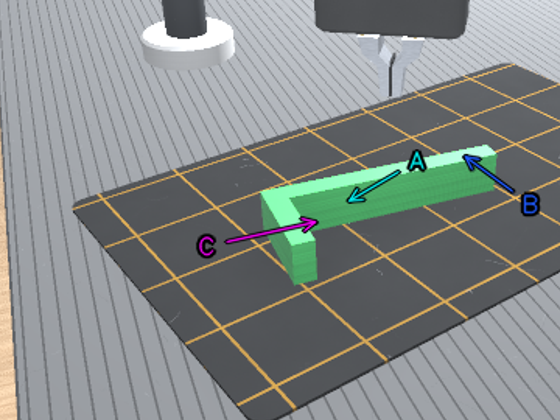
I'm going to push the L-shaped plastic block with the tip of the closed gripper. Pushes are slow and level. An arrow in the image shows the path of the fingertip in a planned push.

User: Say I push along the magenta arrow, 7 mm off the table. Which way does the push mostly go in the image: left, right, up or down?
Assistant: right

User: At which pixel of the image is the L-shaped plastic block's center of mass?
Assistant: (362, 201)

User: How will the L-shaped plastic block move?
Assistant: It slides along with almost no turn.
